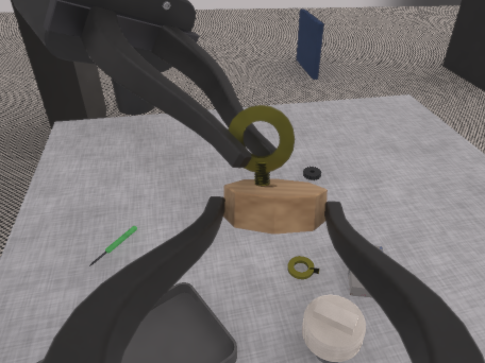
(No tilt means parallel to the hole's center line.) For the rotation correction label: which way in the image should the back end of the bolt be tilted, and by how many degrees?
Right, 4°
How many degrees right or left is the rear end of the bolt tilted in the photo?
4° left.
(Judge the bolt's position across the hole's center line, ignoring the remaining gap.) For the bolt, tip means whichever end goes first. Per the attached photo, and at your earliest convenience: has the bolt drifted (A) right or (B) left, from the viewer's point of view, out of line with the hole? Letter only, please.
B
